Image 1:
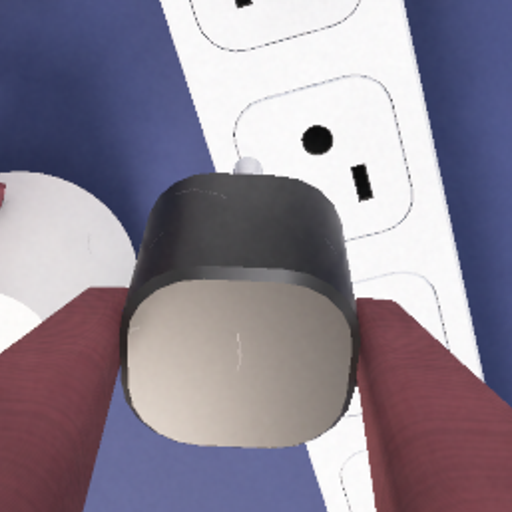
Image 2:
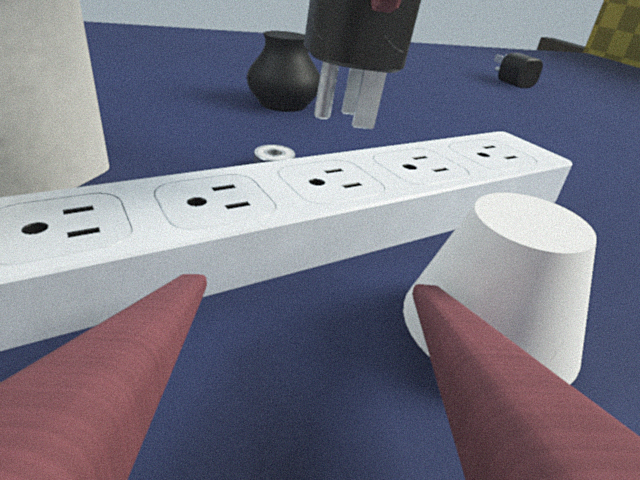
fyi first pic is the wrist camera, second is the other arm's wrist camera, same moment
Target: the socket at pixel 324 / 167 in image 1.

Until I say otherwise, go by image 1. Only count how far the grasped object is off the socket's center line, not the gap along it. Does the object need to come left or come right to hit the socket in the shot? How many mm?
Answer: Right, 14.4 mm
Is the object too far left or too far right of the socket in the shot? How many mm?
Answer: Left, 14.4 mm
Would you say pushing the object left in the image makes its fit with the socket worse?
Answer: Yes
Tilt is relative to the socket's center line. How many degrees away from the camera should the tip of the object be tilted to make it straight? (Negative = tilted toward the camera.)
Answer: 4°
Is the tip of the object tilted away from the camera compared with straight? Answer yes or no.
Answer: no
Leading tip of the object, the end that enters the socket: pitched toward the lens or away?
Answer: Toward the lens
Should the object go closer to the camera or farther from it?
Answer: Farther
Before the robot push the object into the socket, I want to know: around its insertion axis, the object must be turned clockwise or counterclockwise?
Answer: Counterclockwise
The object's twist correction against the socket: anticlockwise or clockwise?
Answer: The twist correction is anticlockwise.
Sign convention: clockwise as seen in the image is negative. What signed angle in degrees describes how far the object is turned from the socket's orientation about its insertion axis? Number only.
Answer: -19
